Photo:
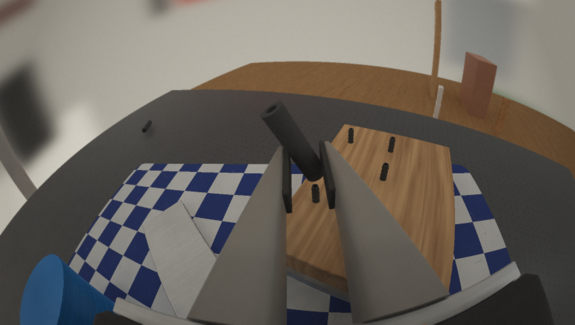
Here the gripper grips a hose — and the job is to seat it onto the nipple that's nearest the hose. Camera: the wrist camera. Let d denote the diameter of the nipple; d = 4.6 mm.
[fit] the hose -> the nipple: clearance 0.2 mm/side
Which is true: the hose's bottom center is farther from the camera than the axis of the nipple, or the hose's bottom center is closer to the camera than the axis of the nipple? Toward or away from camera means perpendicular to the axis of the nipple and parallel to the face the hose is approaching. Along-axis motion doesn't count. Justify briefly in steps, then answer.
Bottom at (316, 173), nipple at (315, 186)
Gap along the axis ≈ 12.8 mm
Pushed straight on, it lands at (317, 191)
Its miss has a component of 5.6 px closer to the camera
Scale that way ≈ 1.33 px/mm
Offset = 5.6 / 1.33 = 4.2 mm
=> Closer
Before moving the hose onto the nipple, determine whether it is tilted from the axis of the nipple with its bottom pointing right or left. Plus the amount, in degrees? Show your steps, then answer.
Bottom at (316, 173)
30 mm back along its center line: (284, 127)
If it were straight, that would be at (311, 118)
The difference has a component of 28.4 px left
At about 2.44 px/mm, that's 28.4 / 2.44 = 11.6 mm
Its back end leans asin(11.6 / 30) = 23° that way, so its bottom points right
=> Right, 23°
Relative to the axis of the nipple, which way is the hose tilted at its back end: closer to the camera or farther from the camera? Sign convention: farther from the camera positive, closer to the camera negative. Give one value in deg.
-3
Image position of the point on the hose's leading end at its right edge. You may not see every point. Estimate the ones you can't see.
(325, 170)
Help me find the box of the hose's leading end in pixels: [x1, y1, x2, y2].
[306, 165, 325, 182]
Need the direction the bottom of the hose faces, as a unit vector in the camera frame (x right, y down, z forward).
[0.51, 0.66, 0.55]
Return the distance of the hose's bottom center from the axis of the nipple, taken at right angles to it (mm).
4.3 mm
